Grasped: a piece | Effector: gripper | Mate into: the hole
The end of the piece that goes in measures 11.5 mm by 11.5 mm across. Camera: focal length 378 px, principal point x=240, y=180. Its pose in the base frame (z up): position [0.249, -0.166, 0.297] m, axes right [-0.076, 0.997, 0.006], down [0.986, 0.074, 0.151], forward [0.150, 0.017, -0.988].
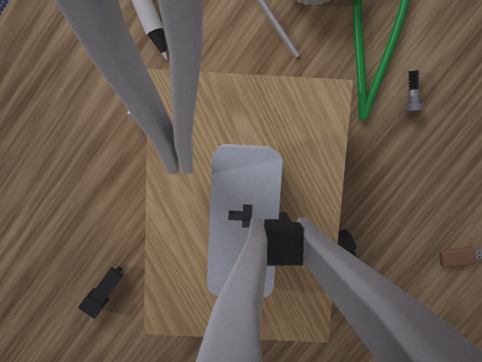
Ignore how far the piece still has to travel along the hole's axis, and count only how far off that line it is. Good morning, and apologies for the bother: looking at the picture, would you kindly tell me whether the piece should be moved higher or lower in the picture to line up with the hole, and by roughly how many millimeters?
Higher, by 1.9 mm
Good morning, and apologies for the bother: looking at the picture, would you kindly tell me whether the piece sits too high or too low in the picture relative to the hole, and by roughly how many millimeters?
Too low, by 1.9 mm
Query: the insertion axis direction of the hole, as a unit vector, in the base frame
[0.00, 0.00, -1.00]
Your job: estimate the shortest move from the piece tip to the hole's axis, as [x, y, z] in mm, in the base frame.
[-0.5, -18.7, 0.0]
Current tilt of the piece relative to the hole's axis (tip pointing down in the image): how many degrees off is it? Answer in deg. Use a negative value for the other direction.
0
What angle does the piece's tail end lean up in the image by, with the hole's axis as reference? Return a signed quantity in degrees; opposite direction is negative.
0
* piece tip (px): x=275, y=222
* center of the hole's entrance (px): x=240, y=215
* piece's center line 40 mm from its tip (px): x=284, y=246
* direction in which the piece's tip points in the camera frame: [-0.01, -0.15, 0.99]
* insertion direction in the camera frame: [-0.01, -0.15, 0.99]
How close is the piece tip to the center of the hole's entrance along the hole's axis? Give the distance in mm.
Unclear when looking along the axis: roughly 0 to 18 mm. A side view would settle it.
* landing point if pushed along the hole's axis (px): x=274, y=219
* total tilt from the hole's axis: 0°
